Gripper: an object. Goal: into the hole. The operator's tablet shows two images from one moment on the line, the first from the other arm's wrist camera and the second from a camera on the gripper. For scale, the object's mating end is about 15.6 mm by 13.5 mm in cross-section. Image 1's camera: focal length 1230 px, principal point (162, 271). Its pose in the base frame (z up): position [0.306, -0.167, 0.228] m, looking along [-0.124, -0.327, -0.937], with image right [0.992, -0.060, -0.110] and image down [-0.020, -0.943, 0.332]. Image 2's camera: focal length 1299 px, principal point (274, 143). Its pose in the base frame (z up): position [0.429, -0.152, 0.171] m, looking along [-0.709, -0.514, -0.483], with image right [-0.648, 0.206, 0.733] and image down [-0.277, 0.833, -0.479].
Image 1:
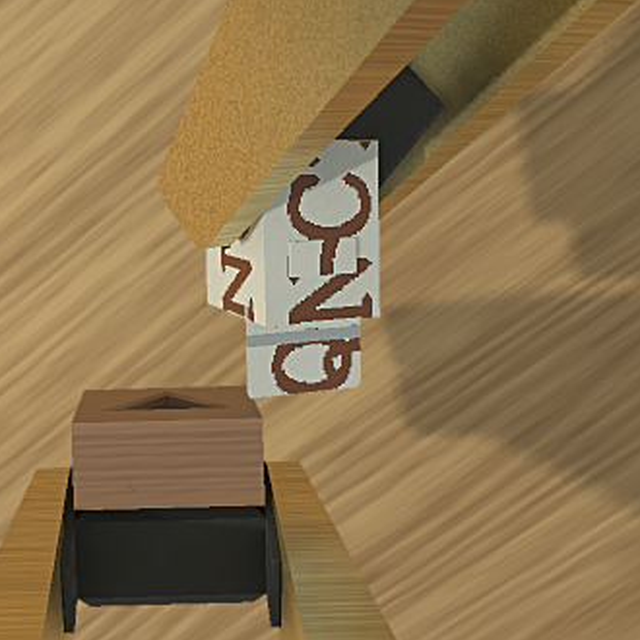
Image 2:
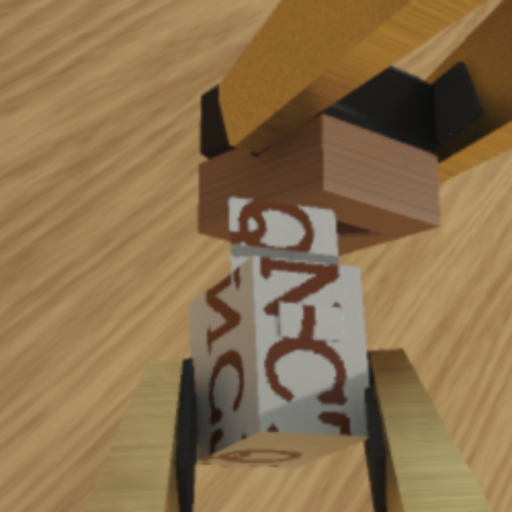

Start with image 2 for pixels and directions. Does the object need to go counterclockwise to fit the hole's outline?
No
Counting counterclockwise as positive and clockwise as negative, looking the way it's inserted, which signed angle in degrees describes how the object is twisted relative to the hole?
17°
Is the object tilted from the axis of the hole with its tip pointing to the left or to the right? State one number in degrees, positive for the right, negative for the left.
-3
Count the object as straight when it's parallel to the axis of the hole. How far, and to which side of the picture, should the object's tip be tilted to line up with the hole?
3° to the right
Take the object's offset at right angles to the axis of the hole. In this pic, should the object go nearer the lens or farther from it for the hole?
Farther
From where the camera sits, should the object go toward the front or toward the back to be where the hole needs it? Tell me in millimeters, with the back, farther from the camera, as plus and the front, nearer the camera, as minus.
+16.3 mm
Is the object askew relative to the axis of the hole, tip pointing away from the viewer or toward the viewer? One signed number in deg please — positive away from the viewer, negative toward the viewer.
3
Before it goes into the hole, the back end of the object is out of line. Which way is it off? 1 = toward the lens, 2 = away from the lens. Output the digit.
1
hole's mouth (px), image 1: (166, 402)
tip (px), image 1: (291, 385)
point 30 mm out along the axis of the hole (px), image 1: (160, 181)
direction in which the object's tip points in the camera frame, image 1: [0.03, 0.99, 0.13]
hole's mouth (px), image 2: (318, 230)
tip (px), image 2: (268, 214)
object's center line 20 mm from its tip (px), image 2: (275, 360)
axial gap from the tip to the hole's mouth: 3.0 mm
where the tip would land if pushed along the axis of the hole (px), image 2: (268, 194)
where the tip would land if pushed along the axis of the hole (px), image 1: (291, 408)
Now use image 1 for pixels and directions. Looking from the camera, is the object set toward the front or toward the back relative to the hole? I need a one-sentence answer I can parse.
It is set toward the front.
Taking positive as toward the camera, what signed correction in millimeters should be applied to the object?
-6.2 mm
